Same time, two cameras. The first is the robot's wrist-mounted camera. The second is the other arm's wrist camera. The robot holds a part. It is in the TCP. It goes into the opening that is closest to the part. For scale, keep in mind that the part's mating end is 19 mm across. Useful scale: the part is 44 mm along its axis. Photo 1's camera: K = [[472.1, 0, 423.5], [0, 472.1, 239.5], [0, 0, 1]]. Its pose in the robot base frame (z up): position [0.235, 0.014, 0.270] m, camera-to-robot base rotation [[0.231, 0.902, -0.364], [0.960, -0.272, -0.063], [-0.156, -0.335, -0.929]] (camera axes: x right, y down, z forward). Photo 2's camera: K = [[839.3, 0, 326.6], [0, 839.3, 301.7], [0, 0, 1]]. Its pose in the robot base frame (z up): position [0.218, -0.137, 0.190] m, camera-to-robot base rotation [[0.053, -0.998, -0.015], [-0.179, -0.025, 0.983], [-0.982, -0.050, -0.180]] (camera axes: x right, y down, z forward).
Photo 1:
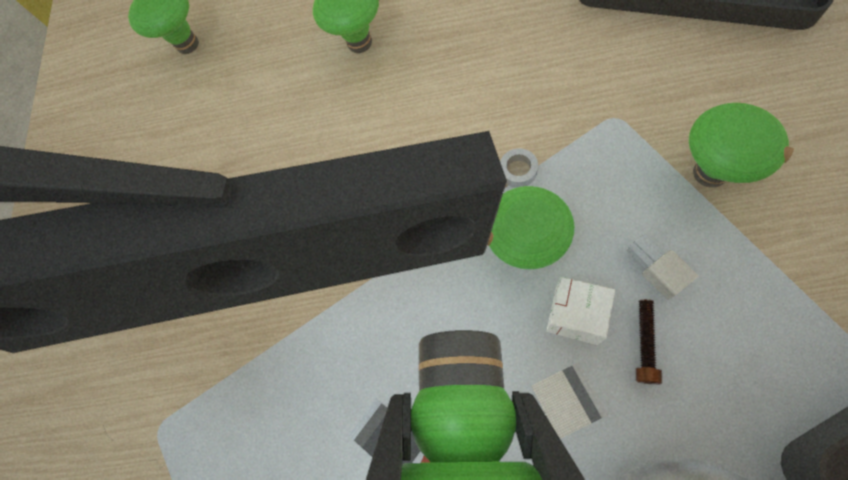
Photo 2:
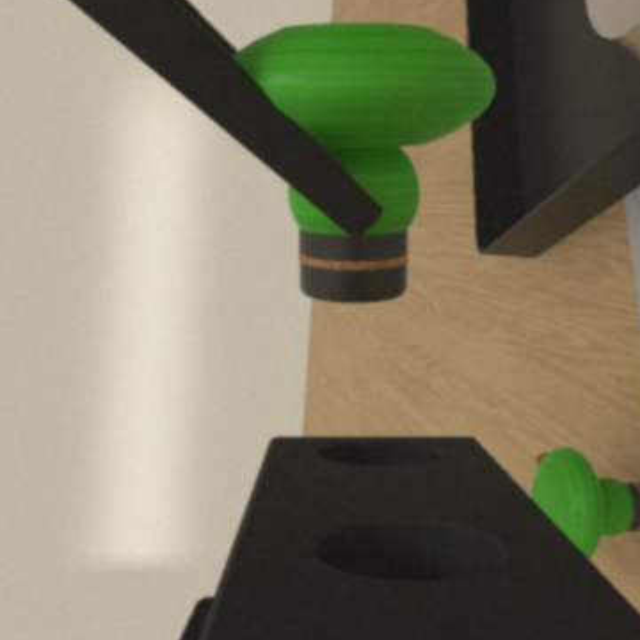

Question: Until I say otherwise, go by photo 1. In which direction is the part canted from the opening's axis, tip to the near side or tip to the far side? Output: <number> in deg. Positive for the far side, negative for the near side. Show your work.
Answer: If it were straight, the part would be seen about 78° from end-on
It's seen about 77° from end-on
Its tail end leans 78 - 77 = 1° to the near side, so its tip points to the far side
Answer: 1
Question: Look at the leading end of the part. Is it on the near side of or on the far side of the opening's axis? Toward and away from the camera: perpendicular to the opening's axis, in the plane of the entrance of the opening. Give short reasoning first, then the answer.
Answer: Photo 1: tip at (459, 339), opening at (435, 237)
Photo 2: tip at (353, 291), opening at (378, 452)
Let g be the gap along the axis, d the offset away from photo 1's camera, and s the offset to the right in photo 1
s ≈ -0.8 mm
In photo 1 it looks 24.3 mm out along the axis: 0.91 g + 0.41 d = 24.3
In photo 2 it looks -4.6 mm across the axis (right is positive): 0.98 d - 0.2 s = -4.6
Solving: g = 28.9 mm, d = -4.9 mm
Answer: near side
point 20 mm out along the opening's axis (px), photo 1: (454, 308)
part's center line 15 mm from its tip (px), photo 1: (462, 407)
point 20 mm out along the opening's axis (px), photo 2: (379, 340)
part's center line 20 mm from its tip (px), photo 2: (353, 177)
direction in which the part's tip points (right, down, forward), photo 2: [0.00, 0.97, 0.23]
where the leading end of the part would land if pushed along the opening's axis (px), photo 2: (352, 453)
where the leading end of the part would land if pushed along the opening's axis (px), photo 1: (430, 231)
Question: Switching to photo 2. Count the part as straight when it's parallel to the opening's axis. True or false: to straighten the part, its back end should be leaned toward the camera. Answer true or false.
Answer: false
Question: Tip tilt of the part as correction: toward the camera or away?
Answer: As correction, the tip should be tilted 12° toward the camera.
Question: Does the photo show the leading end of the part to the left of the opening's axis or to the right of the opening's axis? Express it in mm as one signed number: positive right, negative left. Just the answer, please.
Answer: -4.6
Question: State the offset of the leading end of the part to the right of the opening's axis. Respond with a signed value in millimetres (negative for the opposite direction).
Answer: -4.6
